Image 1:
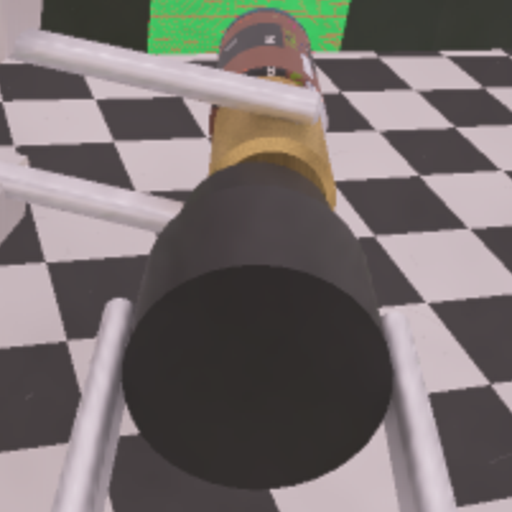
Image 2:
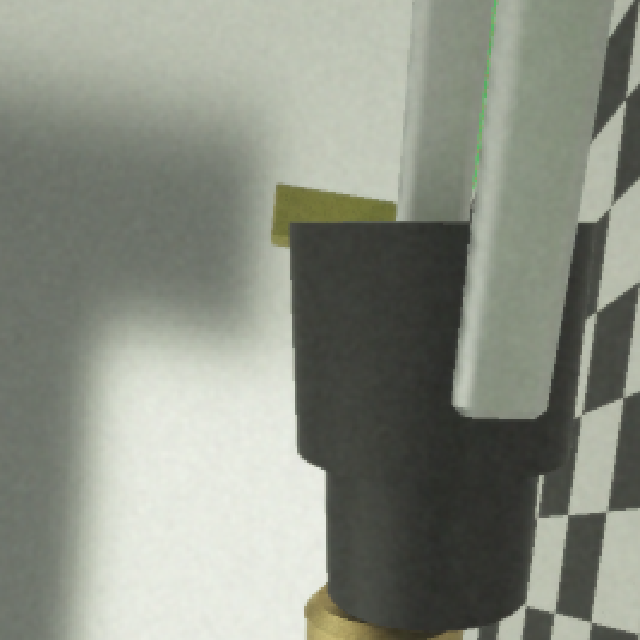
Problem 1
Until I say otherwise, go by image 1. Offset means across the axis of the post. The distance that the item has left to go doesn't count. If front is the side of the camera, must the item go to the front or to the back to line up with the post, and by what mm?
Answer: To the front, 5.7 mm.
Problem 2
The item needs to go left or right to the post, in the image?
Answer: Right
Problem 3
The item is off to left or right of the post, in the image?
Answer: Left
